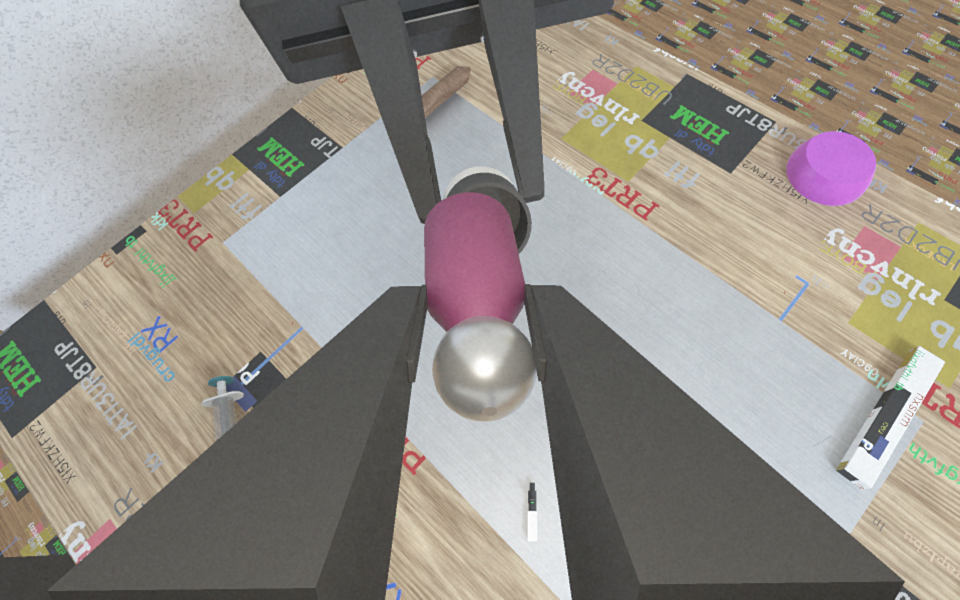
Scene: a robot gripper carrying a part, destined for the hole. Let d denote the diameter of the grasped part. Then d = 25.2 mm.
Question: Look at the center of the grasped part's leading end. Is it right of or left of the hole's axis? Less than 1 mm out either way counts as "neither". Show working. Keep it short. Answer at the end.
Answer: Leading end at (467, 229), hole at (488, 226)
Gap along the axis ≈ 15.5 mm
Pushed straight in, it lands at (465, 216)
Its miss has a component of 19.4 px left
Scale that way ≈ 3.16 px/mm
Offset = 19.4 / 3.16 = 6.1 mm
=> Left
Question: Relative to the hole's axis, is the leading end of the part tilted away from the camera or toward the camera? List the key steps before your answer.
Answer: If it were straight, the part would be seen about 16° from end-on
It's seen about 36° from end-on
Its back end leans 36 - 16 = 20° away from the camera, so its leading end points toward the camera
=> Toward
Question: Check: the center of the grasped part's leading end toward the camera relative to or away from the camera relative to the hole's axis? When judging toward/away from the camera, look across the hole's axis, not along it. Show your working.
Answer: Leading end at (467, 229), hole at (488, 226)
Gap along the axis ≈ 15.5 mm
Pushed straight in, it lands at (465, 216)
Its miss has a component of 16.1 px toward the camera
Scale that way ≈ 3.07 px/mm
Offset = 16.1 / 3.07 = 5.2 mm
=> Toward
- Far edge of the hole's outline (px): (498, 262)
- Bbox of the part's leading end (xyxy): [425, 193, 509, 262]
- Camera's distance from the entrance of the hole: 17.0 cm
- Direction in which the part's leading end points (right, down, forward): [-0.09, -0.67, 0.74]
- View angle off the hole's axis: 16°
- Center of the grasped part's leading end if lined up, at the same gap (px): (493, 240)
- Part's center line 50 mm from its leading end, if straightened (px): (482, 296)
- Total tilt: 20°
